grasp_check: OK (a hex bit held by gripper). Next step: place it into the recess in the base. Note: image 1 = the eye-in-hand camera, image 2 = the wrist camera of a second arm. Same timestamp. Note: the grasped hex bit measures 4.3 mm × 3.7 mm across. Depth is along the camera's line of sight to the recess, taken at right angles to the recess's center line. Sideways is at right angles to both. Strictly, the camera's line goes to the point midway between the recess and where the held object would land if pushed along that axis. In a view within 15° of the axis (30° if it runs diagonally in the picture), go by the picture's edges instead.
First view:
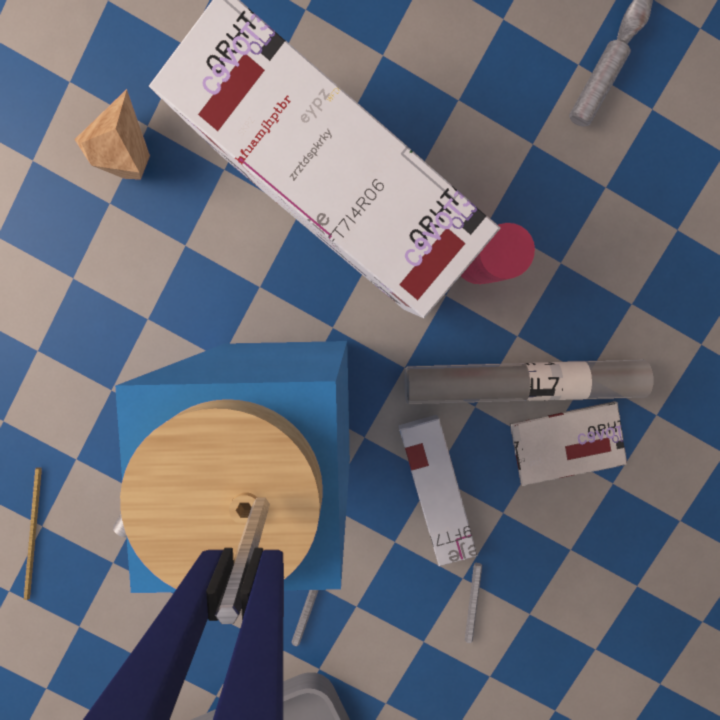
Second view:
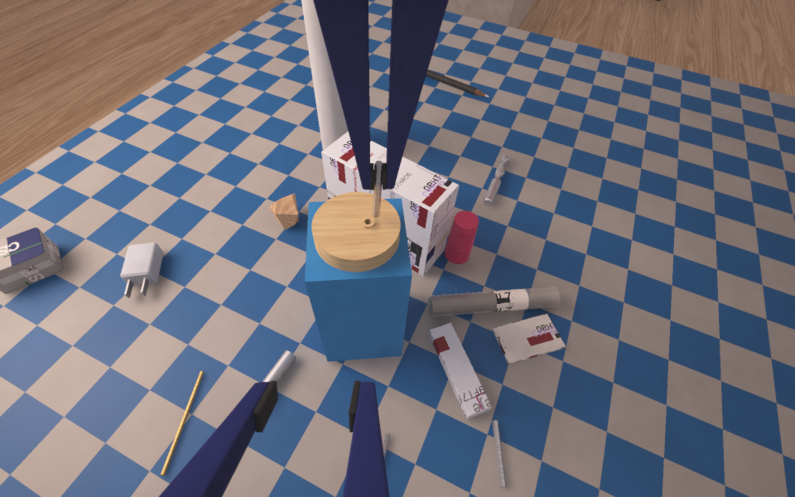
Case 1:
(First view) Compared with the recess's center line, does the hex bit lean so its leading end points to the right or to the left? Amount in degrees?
Left, 4 degrees

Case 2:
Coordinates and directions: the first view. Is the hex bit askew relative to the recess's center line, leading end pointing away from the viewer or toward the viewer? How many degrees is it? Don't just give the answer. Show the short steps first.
If it were straight, the hex bit would be seen about 24° from end-on
It's seen about 28° from end-on
Its back end leans 28 - 24 = 4° away from the viewer, so its leading end points toward the viewer
Answer: Toward, 4 degrees

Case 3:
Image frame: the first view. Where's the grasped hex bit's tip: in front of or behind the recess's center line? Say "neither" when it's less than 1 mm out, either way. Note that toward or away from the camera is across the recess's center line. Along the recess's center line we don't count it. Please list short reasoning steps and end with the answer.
The first view: leading end at [261, 503], recess at [244, 510]
The second view: leading end at [376, 215], recess at [368, 221]
Let g be the gap along the axis, d the offset away from the first view's camera, and s the offset to the right in the first view
s ≈ 3.1 mm
In the first view it looks -3.2 mm out along the axis: 0.42 g + 0.91 d - 0.02 s = -3.2
In the second view it looks 3.6 mm out along the axis: 0.65 g - 0.68 d - 0.34 s = 3.6
Solving: g = 2.4 mm, d = -4.6 mm
Answer: In front

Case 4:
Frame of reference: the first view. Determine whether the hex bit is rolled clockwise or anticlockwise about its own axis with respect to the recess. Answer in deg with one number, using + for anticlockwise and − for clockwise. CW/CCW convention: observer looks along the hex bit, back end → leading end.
-1

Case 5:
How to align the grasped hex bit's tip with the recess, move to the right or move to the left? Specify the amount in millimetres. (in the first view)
Left, 3.1 mm

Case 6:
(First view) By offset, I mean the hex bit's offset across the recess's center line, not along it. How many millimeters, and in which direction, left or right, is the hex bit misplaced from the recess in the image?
3.1 mm, right

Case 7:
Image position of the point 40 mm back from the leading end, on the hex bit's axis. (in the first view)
[229, 607]

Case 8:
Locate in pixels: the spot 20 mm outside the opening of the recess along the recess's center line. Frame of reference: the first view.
[225, 546]

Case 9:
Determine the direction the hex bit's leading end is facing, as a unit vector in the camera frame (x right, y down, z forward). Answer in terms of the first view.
[-0.03, -0.21, 0.98]

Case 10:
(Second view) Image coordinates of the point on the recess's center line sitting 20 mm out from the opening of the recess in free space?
[367, 197]

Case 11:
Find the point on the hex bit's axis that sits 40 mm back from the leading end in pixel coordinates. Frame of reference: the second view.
[378, 166]

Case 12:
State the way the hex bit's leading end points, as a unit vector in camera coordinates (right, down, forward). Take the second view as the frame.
[-0.08, 0.52, 0.85]

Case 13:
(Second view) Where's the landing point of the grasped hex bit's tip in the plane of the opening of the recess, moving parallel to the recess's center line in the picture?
[376, 217]

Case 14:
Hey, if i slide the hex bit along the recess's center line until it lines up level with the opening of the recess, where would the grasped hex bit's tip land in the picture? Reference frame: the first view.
[263, 500]
